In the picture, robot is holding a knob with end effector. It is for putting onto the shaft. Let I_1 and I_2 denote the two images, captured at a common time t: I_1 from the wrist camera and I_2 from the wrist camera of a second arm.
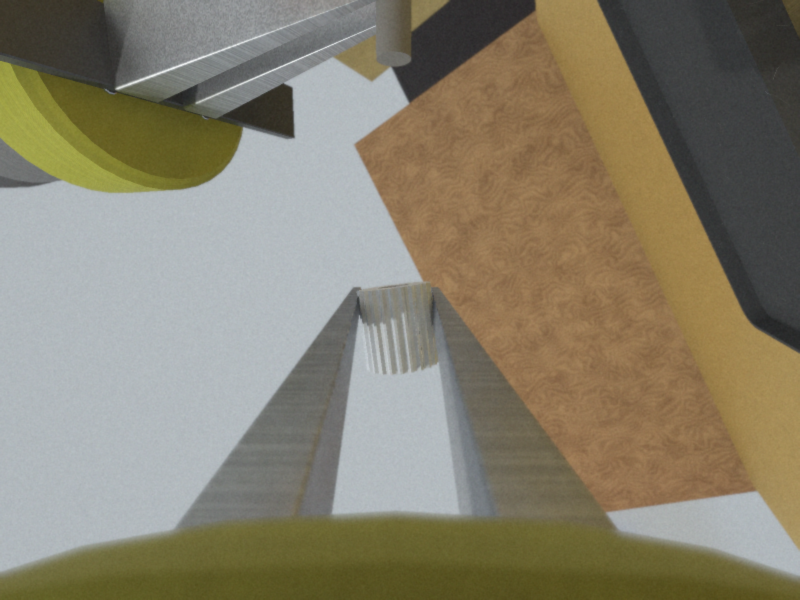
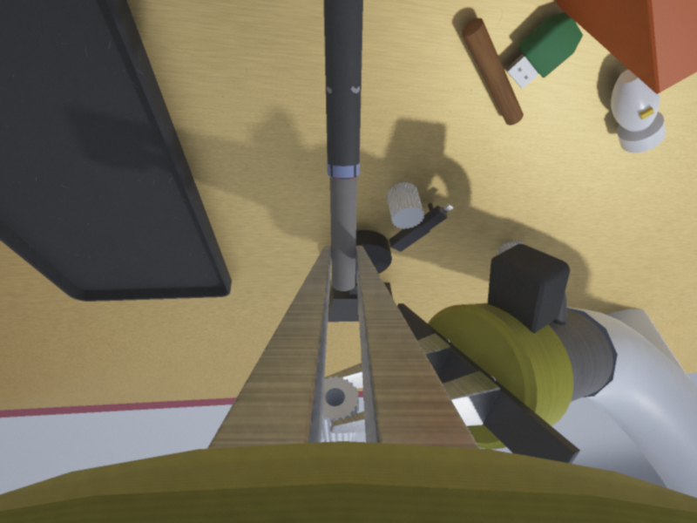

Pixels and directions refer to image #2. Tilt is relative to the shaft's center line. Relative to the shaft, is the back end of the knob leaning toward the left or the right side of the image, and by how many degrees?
Toward the right side, 2 degrees

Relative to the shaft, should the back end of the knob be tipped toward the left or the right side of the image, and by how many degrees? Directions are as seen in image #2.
Toward the left side, 2 degrees

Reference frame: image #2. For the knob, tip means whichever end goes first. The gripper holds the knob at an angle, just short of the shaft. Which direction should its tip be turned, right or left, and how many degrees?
Right, 2 degrees

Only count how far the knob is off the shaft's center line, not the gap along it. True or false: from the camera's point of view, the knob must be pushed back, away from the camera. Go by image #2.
True

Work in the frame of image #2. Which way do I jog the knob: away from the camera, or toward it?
away

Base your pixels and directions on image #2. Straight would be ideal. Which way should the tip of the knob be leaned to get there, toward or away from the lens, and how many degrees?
Away from the lens, 9°

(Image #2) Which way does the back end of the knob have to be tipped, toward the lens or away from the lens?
Toward the lens

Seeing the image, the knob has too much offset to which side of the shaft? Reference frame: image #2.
The left
